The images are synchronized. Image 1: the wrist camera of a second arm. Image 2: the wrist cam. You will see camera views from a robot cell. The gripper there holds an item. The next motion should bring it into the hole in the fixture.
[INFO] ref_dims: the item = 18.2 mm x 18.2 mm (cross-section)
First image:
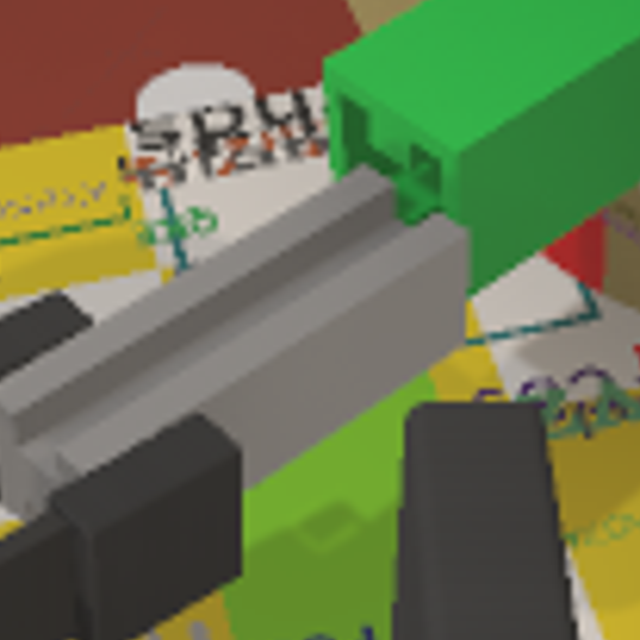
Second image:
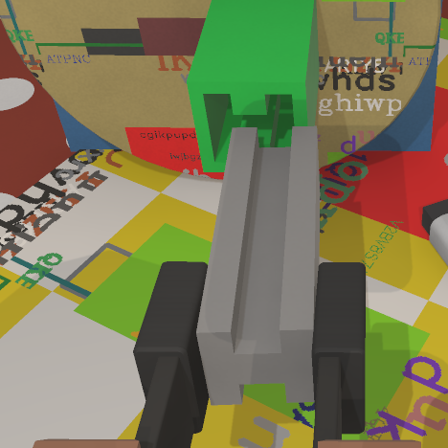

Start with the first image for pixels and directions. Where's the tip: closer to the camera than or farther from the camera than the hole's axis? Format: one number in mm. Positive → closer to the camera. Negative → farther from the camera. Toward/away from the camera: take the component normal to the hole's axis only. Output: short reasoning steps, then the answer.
The first image: tip at (415, 254), hole at (392, 183)
The second image: tip at (277, 161), hole at (251, 129)
Let g be the gap along the axis, d the offset away from the first image's camera, and s the offset downward in the first image
s ≈ 9.0 mm
In the first image it looks 2.3 mm out along the axis: 0.88 g + 0.48 d - 0.01 s = 2.3
In the second image it looks 6.9 mm across the axis (right is positive): -0.44 d + 0.9 s = 6.9
Solving: g = 1.2 mm, d = 2.7 mm
=> -2.7
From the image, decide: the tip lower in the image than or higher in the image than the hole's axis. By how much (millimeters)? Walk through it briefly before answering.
Tip at (415, 254), hole at (392, 183)
Gap along the axis ≈ 1.3 mm
Pushed straight in, it lands at (422, 249)
Its miss has a component of 72.6 px down in the image
Scale that way ≈ 8.06 px/mm
Offset = 72.6 / 8.06 = 9.0 mm
=> Lower, 9.0 mm
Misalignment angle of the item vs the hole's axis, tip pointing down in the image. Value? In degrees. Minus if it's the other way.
1
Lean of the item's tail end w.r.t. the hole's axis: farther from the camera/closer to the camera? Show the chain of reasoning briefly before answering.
Tip at (415, 254)
50 mm back along its center line: (103, 451)
If it were straight, that would be at (95, 464)
The difference has a component of 12.2 px closer to the camera
At about 2.8 px/mm, that's 12.2 / 2.8 = 4.4 mm
Its tail end leans asin(4.4 / 50) = 5° that way, so its tip points farther from the camera
=> Closer
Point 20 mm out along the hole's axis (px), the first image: (268, 261)
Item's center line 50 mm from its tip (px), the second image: (263, 328)
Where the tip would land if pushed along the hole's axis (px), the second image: (278, 157)
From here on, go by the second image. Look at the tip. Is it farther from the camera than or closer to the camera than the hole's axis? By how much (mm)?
Farther, 6.6 mm
